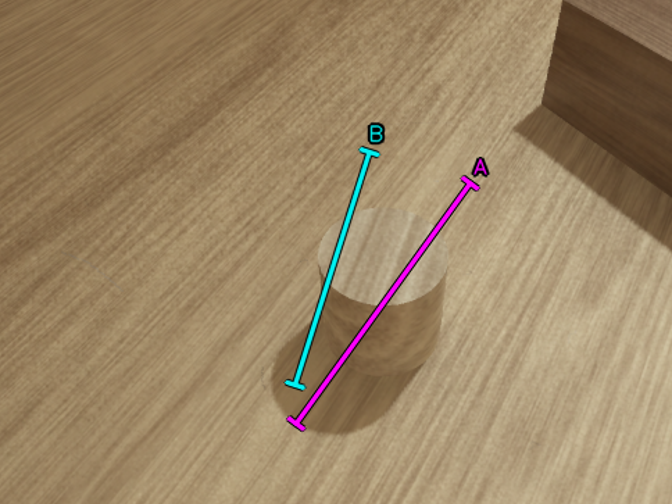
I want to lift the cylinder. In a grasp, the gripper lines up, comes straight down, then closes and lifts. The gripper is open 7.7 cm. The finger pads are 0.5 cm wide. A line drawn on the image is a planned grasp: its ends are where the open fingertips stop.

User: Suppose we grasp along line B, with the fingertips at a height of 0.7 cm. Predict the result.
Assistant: A finger catches its edge, and pushes it aside.
